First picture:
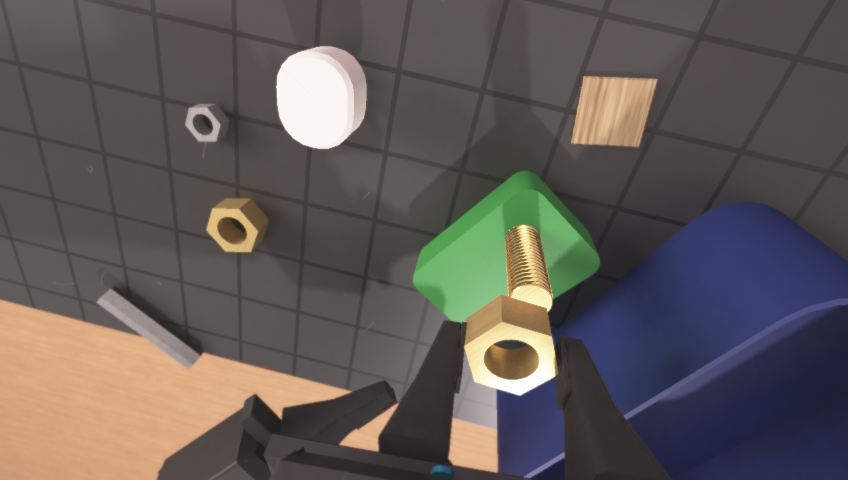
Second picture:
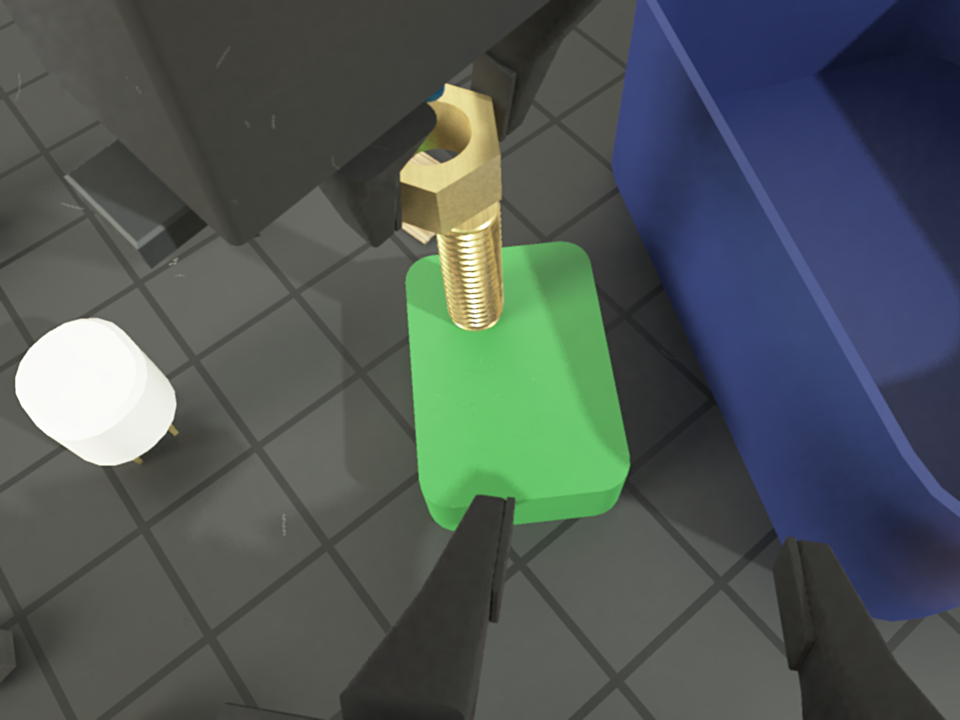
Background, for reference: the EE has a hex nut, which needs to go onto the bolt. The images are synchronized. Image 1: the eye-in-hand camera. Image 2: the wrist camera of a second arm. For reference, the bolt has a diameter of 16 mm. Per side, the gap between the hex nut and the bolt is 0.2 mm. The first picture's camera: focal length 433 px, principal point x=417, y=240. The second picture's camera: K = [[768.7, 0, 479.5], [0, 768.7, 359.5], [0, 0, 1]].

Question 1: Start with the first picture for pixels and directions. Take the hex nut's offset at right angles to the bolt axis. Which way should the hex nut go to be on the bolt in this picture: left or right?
right
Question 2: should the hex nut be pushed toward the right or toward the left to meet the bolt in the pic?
toward the right
